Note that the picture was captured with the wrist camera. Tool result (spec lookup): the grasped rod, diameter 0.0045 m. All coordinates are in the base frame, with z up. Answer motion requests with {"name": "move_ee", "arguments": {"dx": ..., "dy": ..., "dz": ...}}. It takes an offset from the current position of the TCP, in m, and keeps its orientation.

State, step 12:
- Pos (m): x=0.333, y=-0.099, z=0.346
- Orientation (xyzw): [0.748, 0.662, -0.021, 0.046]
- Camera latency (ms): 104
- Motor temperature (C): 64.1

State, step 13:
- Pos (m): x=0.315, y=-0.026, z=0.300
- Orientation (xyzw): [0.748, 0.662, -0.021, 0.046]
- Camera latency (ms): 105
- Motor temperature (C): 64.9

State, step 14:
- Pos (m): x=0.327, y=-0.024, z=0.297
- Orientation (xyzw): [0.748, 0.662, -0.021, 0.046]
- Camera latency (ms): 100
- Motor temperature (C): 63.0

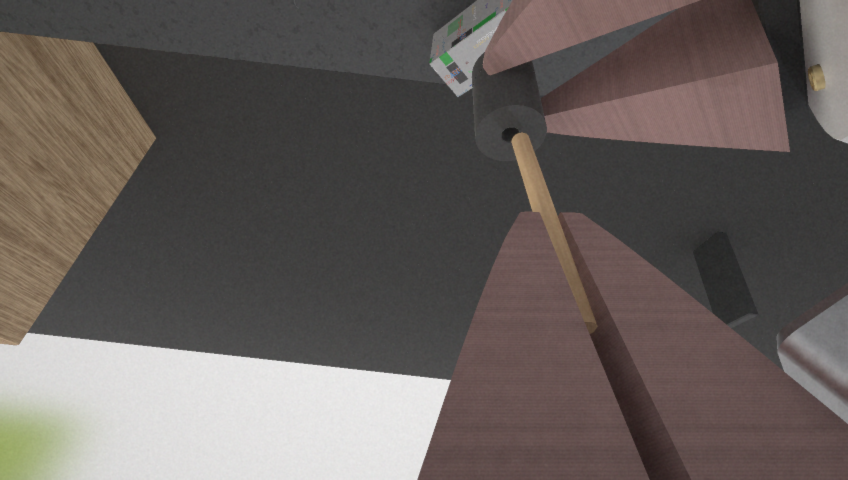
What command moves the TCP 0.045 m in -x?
{"name": "move_ee", "arguments": {"dx": -0.045, "dy": 0.000, "dz": 0.000}}
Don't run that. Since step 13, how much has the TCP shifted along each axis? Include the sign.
x=0.012, y=0.002, z=-0.003
